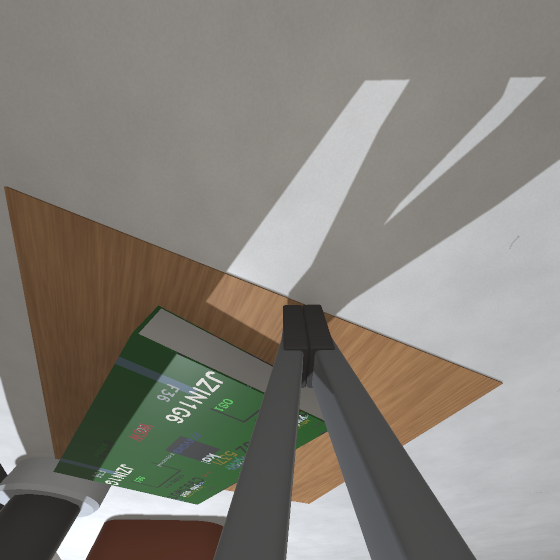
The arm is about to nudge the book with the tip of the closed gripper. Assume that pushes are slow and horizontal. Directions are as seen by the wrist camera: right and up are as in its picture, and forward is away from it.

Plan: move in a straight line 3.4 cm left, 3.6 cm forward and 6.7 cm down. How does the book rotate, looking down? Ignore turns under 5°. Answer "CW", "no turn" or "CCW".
CW

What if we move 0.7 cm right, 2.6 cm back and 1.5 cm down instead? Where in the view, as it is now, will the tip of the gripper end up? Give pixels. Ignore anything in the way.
[326, 378]
